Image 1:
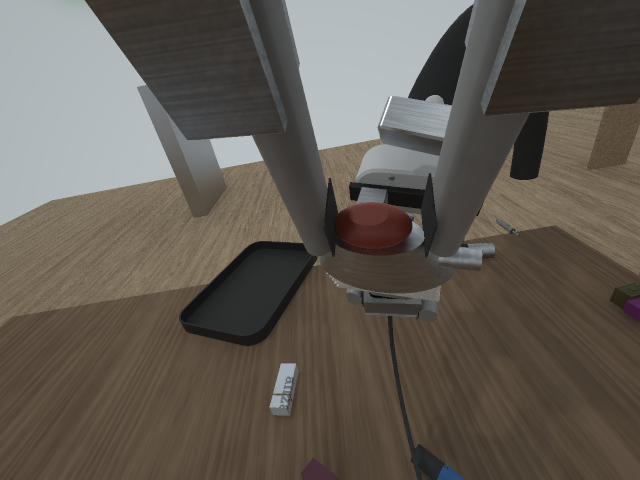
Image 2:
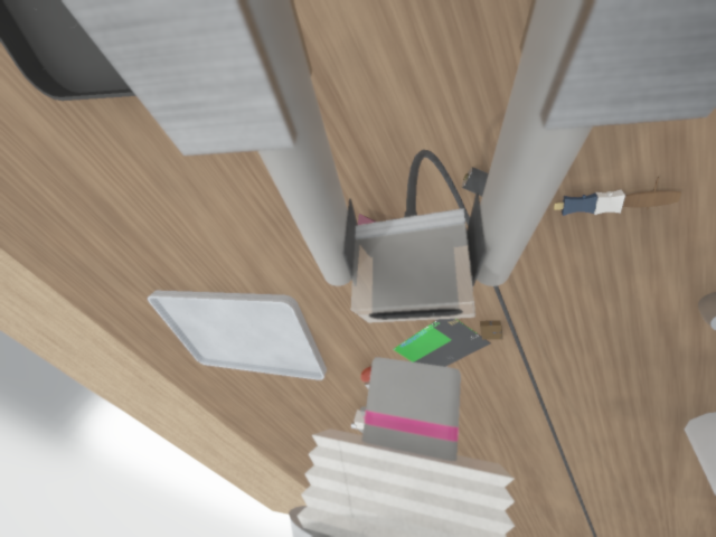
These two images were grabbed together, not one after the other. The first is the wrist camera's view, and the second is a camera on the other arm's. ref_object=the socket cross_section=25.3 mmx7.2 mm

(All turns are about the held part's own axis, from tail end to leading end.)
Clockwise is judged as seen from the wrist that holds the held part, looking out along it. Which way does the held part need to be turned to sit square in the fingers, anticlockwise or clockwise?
anticlockwise
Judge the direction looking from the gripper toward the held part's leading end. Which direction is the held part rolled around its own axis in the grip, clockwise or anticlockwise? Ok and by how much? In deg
9° clockwise
